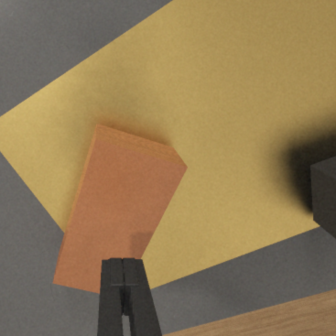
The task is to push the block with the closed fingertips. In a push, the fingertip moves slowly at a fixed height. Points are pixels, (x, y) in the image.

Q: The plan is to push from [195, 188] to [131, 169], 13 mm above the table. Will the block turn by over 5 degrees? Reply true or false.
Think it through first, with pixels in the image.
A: In the image, it goes mostly left.
The center of mass is at [109, 219].
The push's line passes above the center of mass.
Pushing left, above the center of mass, turns it counterclockwise.
Answer: true
